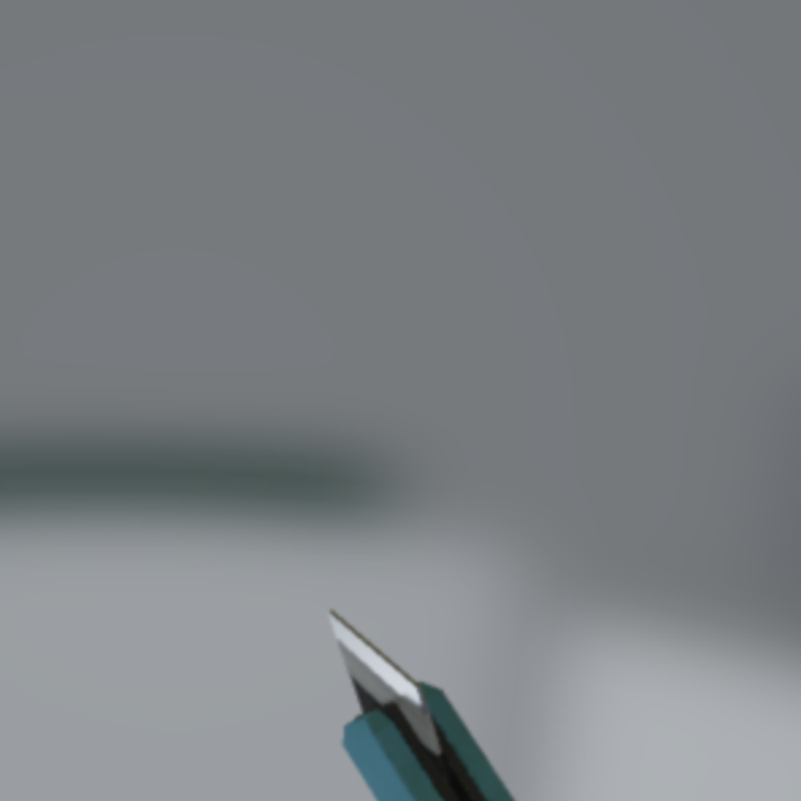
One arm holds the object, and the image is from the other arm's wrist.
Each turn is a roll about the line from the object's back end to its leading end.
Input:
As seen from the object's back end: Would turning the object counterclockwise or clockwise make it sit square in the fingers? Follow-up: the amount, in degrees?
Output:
Clockwise, 4°
